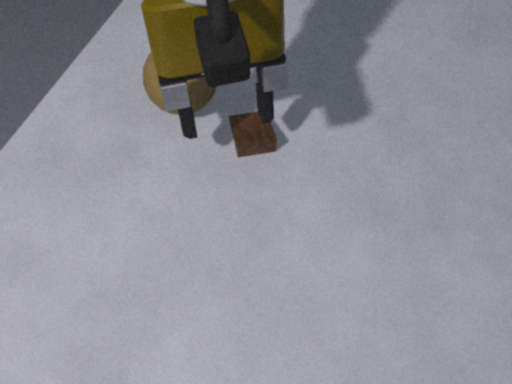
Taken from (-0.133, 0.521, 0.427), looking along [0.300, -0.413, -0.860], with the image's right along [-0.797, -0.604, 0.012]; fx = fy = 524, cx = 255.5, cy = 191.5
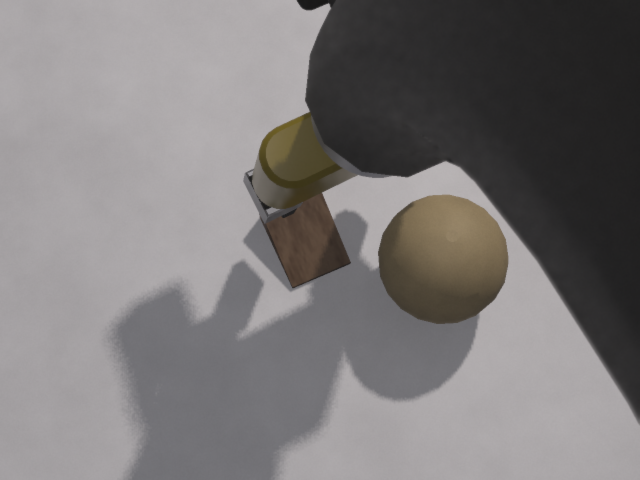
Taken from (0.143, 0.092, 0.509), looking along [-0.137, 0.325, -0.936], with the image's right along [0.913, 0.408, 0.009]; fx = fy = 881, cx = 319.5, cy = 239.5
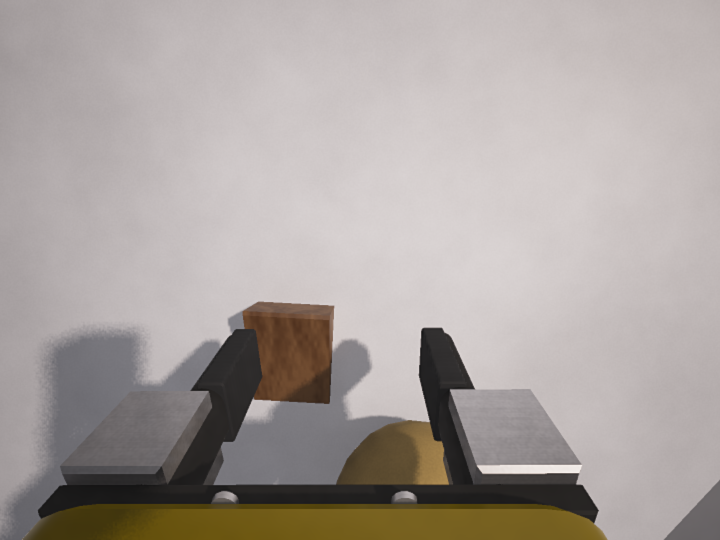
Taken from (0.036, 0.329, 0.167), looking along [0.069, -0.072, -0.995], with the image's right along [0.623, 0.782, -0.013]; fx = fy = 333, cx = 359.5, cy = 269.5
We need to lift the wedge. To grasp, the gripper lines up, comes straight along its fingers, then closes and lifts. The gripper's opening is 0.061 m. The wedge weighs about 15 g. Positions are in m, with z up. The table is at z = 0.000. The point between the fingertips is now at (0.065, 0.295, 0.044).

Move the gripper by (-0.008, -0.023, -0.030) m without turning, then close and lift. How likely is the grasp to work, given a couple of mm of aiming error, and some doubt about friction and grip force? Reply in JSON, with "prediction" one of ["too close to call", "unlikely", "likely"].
{"prediction": "too close to call"}

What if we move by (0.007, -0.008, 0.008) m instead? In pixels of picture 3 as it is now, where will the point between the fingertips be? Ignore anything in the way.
(332, 387)

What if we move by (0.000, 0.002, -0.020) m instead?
(346, 334)

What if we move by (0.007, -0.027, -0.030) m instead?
(310, 377)

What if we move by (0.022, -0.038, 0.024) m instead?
(285, 501)

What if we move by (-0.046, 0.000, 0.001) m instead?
(261, 259)

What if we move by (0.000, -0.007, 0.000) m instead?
(325, 364)

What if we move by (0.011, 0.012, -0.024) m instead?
(379, 336)
